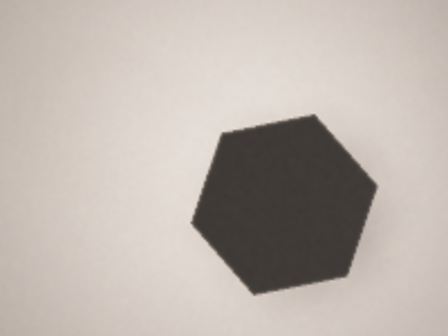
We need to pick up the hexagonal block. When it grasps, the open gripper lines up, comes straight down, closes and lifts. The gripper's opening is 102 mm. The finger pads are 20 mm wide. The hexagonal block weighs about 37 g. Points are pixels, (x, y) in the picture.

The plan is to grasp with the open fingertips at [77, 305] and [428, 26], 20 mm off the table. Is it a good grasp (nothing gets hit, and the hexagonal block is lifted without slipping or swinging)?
Yes.
